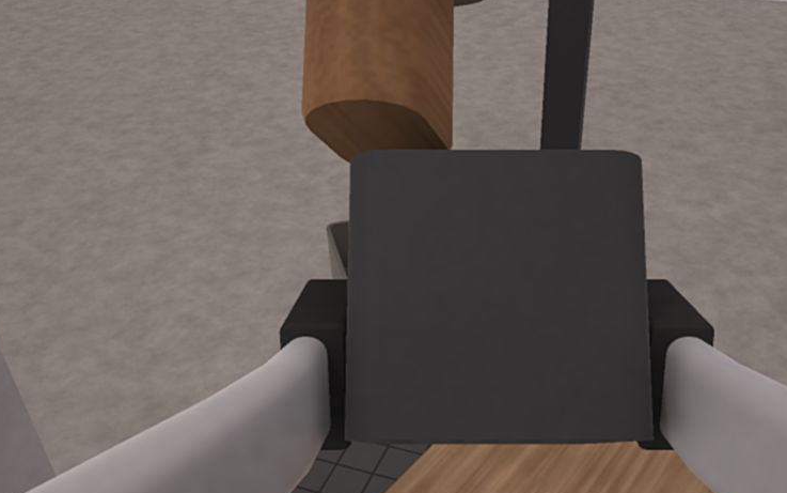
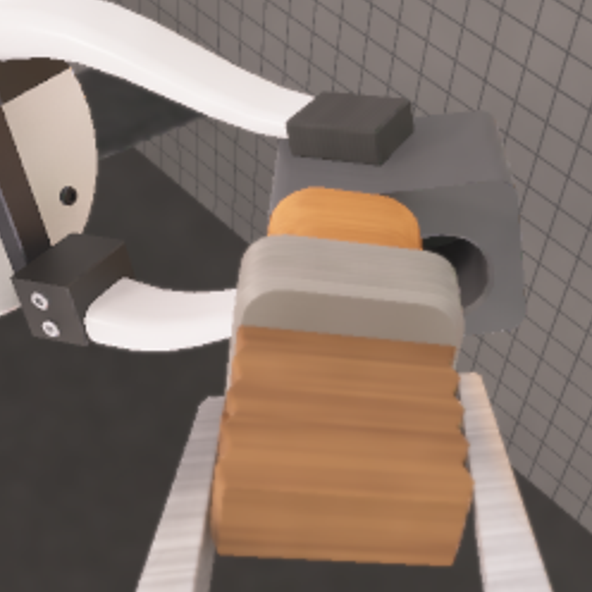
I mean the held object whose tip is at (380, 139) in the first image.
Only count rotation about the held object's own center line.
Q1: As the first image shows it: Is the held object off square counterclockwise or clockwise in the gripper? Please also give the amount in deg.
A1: counterclockwise, 13 degrees

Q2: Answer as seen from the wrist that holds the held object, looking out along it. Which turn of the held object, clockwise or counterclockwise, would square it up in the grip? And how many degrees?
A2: counterclockwise, 13 degrees

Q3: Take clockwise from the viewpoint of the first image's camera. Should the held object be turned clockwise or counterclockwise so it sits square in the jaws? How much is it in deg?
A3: clockwise, 13 degrees

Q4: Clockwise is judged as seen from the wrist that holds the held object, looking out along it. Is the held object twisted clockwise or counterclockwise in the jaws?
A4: clockwise

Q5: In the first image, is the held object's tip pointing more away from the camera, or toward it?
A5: toward
